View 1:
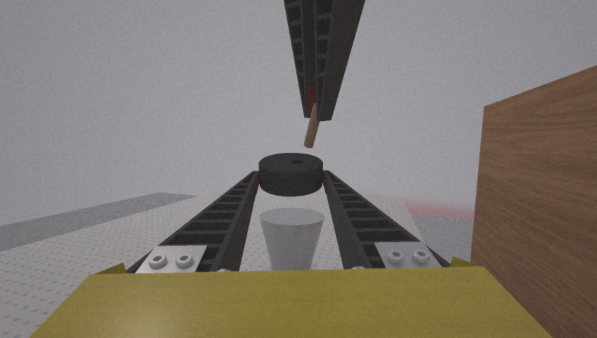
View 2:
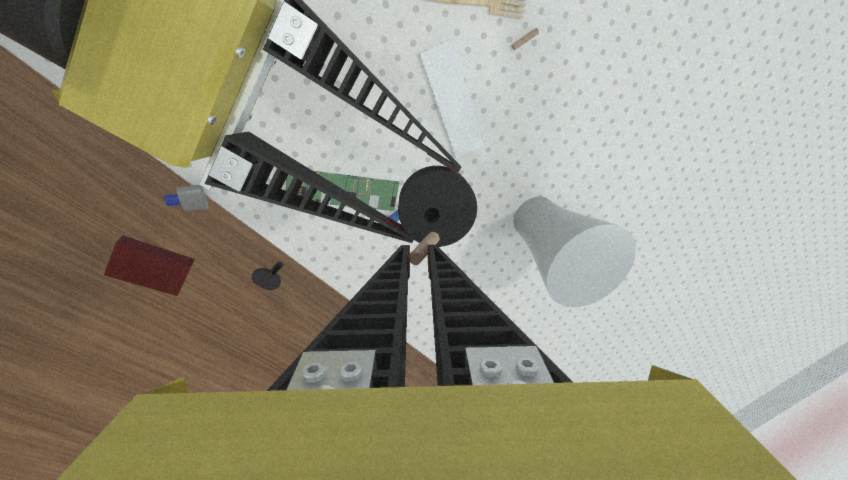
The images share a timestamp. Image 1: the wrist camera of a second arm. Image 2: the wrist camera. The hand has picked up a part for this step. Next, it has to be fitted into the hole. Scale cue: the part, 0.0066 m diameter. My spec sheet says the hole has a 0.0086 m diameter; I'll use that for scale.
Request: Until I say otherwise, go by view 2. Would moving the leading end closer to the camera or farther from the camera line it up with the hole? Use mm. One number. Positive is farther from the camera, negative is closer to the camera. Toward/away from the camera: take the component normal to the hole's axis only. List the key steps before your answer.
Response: View 2: leading end at [433, 237], hole at [432, 215]
View 1: leading end at [308, 145], hole at [296, 161]
Let g be the gap along the axis, d the offset away from view 2's camera, and s the offset to the right in view 2
s ≈ -1.6 mm
In view 2 it looks 11.8 mm out along the axis: 0.3 g + 0.95 d + 0.01 s = 11.8
In view 1 it looks 11.1 mm out along the axis: 0.95 g + 0.22 d + 0.22 s = 11.1
Solving: g = 9.9 mm, d = 9.3 mm
Answer: -9.3
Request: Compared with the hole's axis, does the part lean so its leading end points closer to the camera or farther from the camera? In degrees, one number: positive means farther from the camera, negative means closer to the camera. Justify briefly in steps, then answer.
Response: Leading end at [433, 237]
20 mm back along its center line: [421, 250]
If it were straight, that would be at [436, 252]
The difference has a component of 2.9 px closer to the camera
At about 1.9 px/mm, that's 2.9 / 1.9 = 1.5 mm
Its rear end leans asin(1.5 / 20) = 4° that way, so its leading end points farther from the camera
Answer: 4
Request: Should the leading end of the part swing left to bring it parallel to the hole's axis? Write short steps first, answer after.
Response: Leading end at [433, 237]
20 mm back along its center line: [421, 250]
If it were straight, that would be at [436, 252]
The difference has a component of 14.1 px left
At about 2.06 px/mm, that's 14.1 / 2.06 = 6.8 mm
Its rear end leans asin(6.8 / 20) = 20° that way, so its leading end points right
Answer: Yes
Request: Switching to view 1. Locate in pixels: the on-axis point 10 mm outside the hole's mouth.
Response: [297, 147]
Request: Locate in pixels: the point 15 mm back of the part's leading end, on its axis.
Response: [313, 126]
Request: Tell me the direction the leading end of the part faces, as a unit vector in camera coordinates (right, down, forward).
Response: [-0.19, 0.78, 0.60]
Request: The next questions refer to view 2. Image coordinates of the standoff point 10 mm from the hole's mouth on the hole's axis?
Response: [433, 220]
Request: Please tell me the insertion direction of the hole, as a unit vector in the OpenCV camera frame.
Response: [-0.05, -0.36, 0.93]
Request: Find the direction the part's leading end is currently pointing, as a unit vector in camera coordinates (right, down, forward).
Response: [0.31, -0.33, 0.89]
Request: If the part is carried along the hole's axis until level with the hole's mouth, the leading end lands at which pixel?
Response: [432, 231]
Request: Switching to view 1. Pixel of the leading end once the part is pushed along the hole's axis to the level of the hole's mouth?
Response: [308, 159]
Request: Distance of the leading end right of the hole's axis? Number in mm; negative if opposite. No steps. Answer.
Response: 7.6
